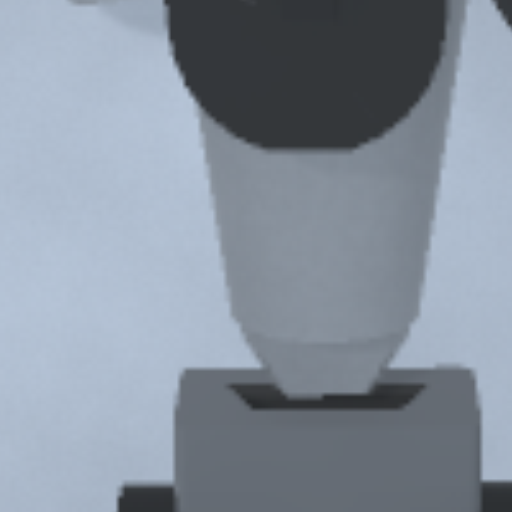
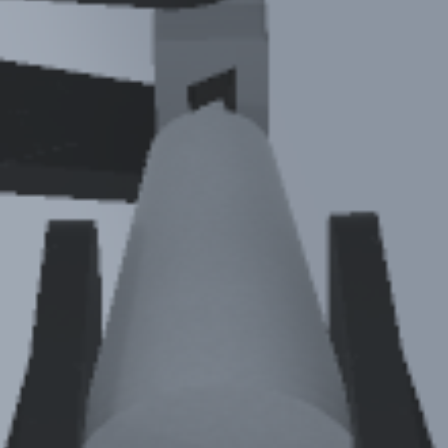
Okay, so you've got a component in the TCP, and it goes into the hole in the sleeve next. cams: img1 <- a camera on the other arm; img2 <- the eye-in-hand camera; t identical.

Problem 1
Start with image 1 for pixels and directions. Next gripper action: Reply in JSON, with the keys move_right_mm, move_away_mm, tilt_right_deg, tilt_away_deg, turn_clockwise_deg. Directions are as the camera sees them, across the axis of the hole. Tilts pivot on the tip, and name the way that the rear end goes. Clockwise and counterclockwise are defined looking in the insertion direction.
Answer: {"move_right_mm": 0.2, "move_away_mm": 0.2, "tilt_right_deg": 0, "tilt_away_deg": 0, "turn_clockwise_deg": 0}
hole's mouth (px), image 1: (327, 396)
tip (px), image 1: (325, 390)
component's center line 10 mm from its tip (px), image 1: (324, 251)
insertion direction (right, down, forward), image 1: [0.00, 0.91, 0.41]
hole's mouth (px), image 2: (212, 127)
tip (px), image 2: (210, 129)
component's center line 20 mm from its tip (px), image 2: (213, 255)
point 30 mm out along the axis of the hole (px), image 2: (218, 324)
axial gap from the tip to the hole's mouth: 0.5 mm
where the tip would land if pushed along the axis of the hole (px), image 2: (210, 126)
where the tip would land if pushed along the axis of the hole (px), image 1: (325, 398)
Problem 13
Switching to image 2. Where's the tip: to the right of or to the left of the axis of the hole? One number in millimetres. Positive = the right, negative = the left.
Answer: -0.2
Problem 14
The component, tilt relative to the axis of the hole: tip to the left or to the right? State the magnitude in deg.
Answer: 0°
